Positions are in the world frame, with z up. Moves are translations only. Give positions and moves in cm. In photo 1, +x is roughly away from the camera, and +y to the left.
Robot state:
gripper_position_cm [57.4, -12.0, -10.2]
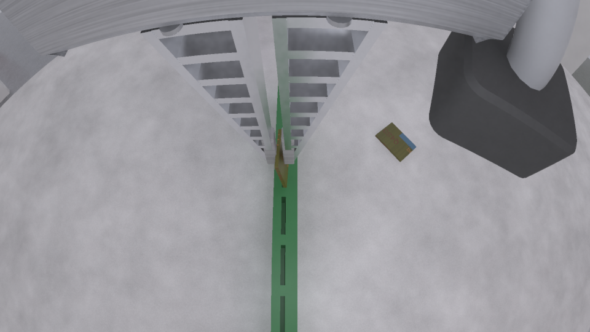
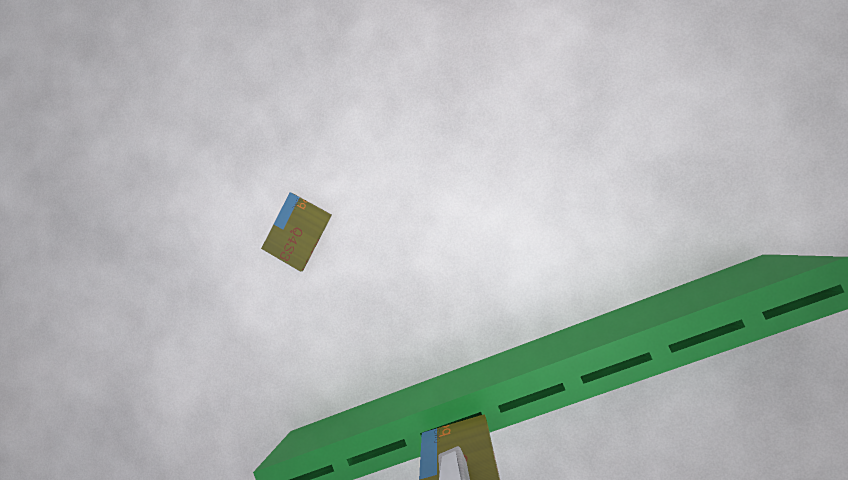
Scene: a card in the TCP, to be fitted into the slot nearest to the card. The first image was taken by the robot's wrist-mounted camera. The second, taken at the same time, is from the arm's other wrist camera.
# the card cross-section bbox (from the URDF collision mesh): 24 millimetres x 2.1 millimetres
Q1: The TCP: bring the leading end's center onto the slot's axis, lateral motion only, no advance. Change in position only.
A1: [0.2, 0.1, 0.0]
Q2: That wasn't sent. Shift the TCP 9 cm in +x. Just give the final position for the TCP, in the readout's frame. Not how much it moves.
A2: [66.4, -12.0, -10.2]
